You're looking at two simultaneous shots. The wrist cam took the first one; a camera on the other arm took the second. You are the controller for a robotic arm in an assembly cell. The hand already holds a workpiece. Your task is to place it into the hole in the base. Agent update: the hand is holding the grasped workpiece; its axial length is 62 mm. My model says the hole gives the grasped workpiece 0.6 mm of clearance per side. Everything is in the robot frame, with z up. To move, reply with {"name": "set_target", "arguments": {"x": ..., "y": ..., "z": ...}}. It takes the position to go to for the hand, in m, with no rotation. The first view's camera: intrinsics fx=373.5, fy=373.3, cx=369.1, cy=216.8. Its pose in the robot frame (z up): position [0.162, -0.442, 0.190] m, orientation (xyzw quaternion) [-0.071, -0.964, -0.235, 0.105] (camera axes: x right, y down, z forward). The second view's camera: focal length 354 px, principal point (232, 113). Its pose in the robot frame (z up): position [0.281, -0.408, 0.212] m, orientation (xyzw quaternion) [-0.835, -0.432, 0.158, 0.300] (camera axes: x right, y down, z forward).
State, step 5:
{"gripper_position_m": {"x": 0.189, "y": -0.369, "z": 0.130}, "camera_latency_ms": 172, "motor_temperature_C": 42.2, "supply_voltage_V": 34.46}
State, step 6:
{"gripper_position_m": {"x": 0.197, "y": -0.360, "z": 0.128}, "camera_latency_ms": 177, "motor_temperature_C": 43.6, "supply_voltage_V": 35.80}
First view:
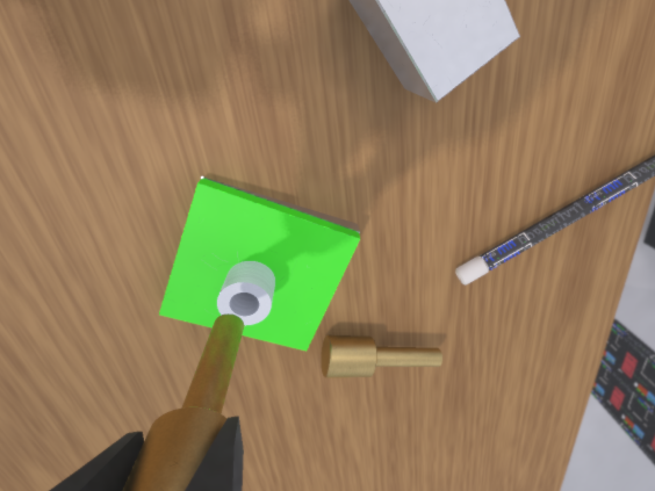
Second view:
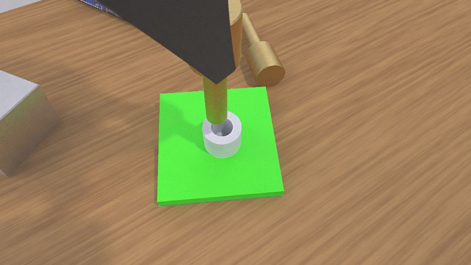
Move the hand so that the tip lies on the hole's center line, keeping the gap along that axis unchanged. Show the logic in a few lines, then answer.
Now at {"x": 0.197, "y": -0.360, "z": 0.128}
Move by {"x": -0.001, "y": 0.003, "z": 0.000}
x: 0.197 - 0.001 = 0.196
y: -0.360 + 0.003 = -0.357
z: 0.128 + 0.000 = 0.128
Answer: {"name": "set_target", "arguments": {"x": 0.196, "y": -0.357, "z": 0.128}}

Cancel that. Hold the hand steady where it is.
{"name": "set_target", "arguments": {"x": 0.197, "y": -0.360, "z": 0.128}}

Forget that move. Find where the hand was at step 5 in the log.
{"x": 0.189, "y": -0.369, "z": 0.130}
